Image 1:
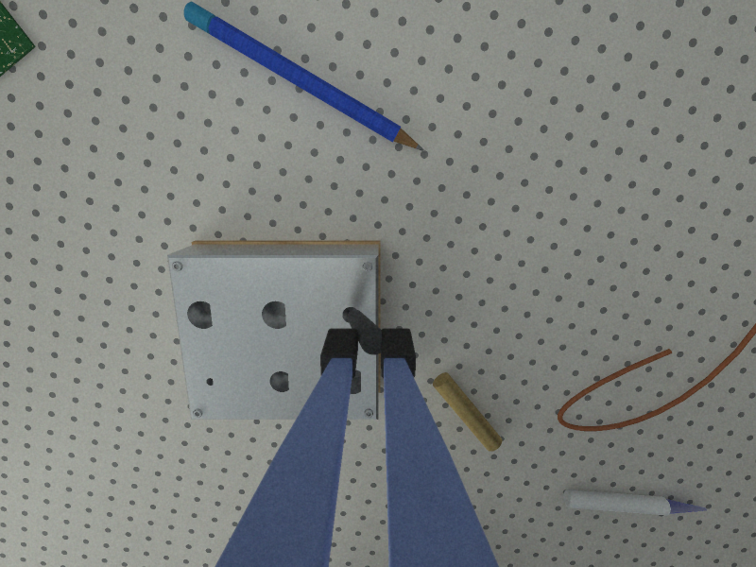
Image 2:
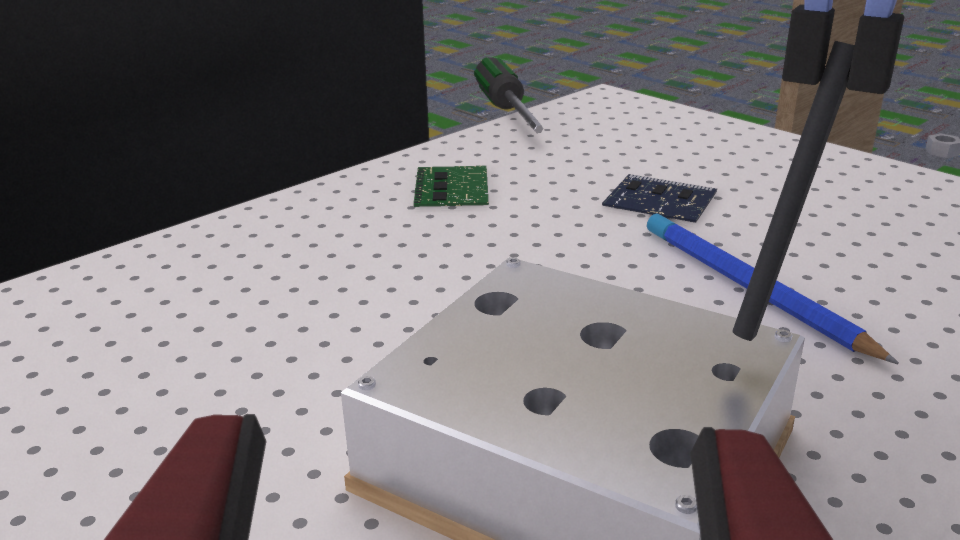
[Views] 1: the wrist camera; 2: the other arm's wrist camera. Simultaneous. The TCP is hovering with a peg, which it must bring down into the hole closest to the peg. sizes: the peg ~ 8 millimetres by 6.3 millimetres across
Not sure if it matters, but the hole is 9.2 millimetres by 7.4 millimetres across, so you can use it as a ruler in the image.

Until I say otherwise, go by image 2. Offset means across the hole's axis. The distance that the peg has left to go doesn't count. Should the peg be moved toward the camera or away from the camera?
toward the camera

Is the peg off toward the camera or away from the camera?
away from the camera

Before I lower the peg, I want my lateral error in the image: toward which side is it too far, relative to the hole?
The right.

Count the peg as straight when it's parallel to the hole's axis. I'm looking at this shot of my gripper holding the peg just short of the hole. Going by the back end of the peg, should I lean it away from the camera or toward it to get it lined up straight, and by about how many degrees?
Toward the camera, 14°

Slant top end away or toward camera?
toward

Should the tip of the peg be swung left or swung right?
It should be swung right.

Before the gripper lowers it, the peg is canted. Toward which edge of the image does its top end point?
Right

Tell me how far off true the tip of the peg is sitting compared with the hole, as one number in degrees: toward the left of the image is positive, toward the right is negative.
10°
